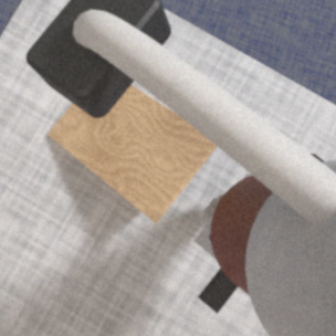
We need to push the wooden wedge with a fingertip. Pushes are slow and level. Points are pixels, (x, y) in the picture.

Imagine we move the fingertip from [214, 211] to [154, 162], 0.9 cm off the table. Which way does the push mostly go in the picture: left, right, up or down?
left

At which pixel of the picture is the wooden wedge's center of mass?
[140, 150]

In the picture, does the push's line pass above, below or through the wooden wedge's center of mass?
Through it

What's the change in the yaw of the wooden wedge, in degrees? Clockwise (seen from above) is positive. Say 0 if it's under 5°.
0
